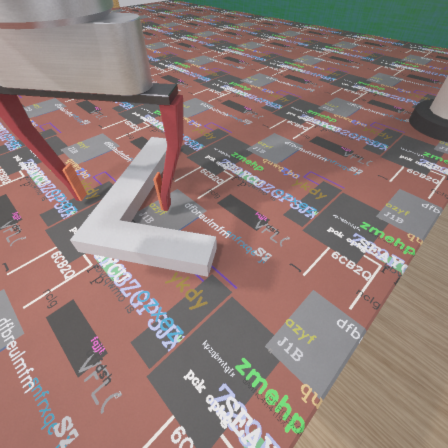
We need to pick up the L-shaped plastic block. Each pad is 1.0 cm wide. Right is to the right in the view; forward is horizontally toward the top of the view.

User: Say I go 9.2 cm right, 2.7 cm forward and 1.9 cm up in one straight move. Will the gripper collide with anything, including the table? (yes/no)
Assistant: yes
